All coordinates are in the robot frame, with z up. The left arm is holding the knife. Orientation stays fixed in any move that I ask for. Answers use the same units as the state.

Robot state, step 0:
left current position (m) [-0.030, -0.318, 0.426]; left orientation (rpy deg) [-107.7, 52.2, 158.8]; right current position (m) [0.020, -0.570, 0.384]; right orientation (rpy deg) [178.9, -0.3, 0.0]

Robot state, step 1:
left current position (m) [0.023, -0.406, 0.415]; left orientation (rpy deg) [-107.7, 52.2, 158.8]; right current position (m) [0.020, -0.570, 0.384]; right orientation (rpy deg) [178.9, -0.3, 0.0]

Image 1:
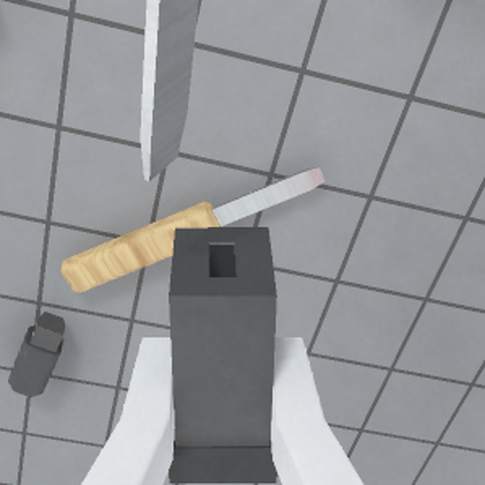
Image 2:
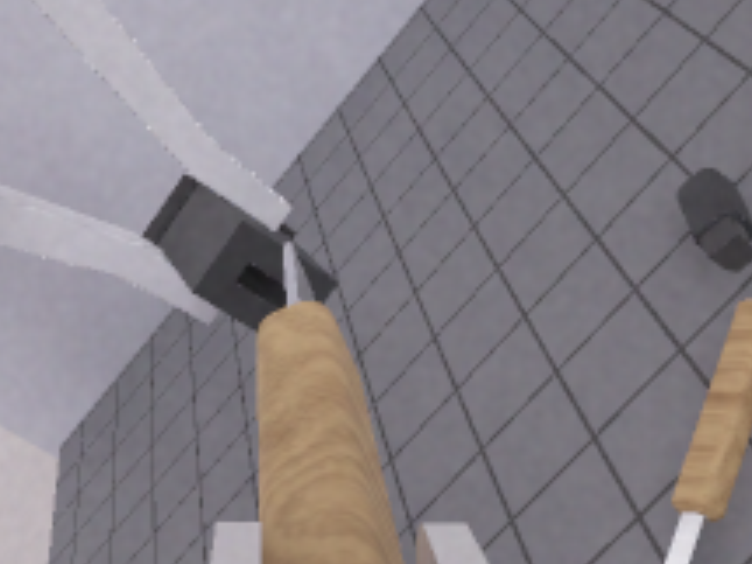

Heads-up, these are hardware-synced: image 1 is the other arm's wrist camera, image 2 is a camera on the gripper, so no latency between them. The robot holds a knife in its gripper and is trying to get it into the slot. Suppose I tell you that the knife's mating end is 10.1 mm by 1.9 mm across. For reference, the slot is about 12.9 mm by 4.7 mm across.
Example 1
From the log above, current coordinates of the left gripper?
[0.023, -0.406, 0.415]
